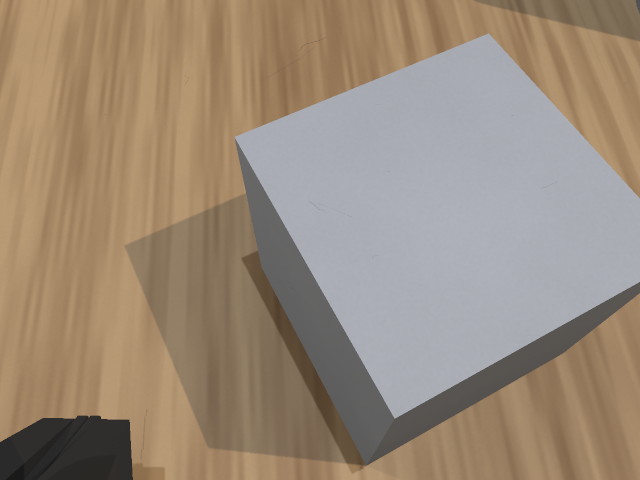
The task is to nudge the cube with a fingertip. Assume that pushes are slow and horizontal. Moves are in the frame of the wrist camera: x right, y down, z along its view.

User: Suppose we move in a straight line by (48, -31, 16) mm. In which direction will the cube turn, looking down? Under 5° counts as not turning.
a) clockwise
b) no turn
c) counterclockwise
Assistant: b
